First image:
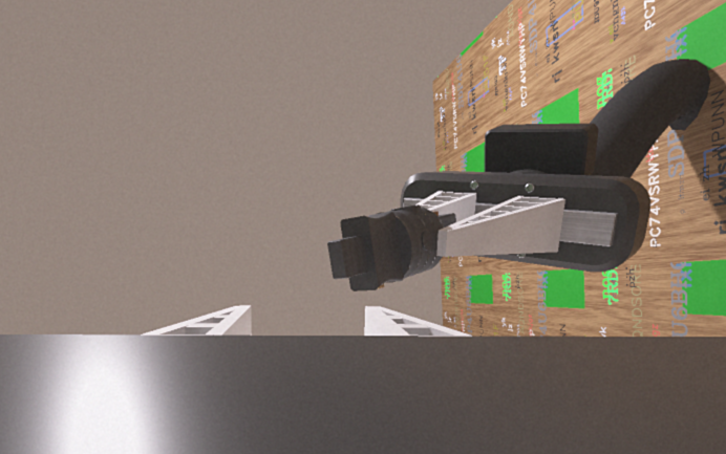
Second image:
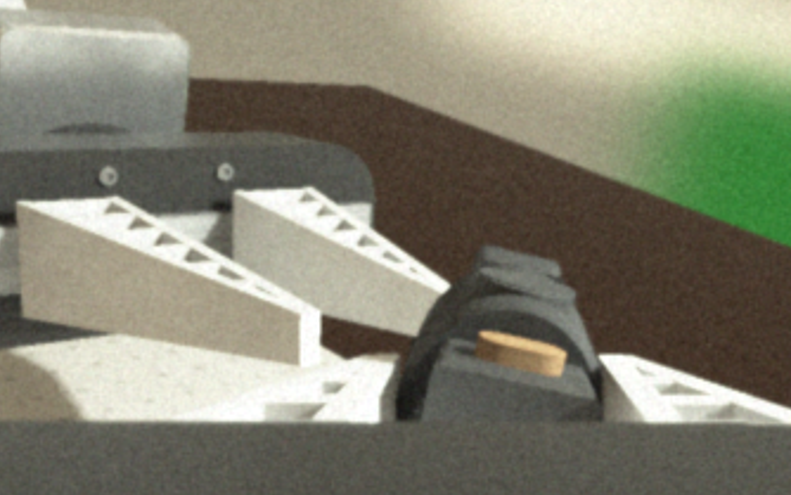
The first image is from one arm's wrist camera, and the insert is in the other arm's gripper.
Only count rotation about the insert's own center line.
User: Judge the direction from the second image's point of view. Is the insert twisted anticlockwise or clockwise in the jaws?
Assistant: clockwise
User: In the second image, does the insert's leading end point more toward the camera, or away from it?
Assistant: away
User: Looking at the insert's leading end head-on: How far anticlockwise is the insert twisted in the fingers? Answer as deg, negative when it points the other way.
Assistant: 13
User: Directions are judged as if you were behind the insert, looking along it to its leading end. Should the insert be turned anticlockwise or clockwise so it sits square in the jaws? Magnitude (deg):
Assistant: 13 degrees anticlockwise
